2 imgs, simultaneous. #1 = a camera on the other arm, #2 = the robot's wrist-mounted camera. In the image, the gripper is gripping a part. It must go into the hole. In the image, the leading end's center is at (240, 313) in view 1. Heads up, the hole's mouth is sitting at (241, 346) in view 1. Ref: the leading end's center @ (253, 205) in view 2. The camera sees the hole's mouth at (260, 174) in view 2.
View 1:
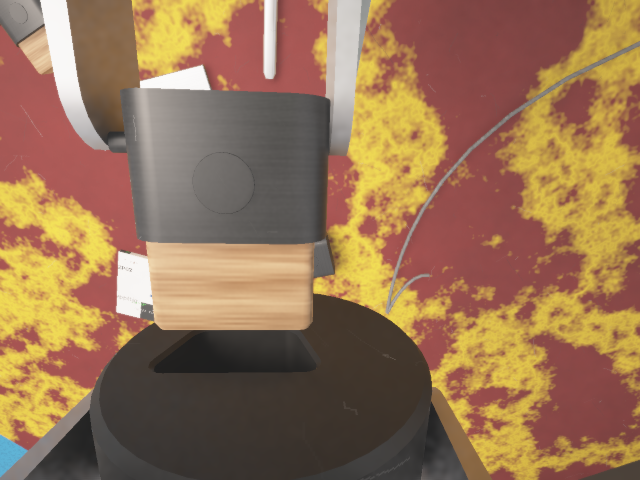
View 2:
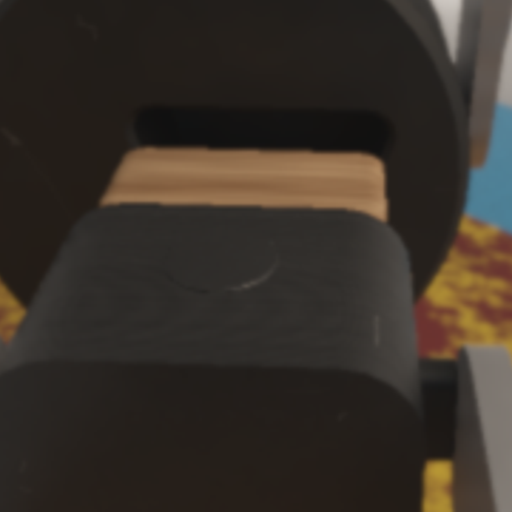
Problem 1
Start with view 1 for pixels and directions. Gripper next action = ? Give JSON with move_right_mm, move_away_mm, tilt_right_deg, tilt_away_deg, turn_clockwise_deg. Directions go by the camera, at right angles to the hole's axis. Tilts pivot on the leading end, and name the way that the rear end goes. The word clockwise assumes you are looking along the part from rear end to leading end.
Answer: {"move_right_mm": 0.0, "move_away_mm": 0.0, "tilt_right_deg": 0, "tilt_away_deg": 0, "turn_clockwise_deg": 0}
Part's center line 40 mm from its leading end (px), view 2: (209, 415)
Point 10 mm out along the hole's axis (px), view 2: (253, 209)
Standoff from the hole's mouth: 8.8 mm
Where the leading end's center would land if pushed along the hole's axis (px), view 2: (260, 174)
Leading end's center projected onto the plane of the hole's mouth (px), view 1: (241, 346)
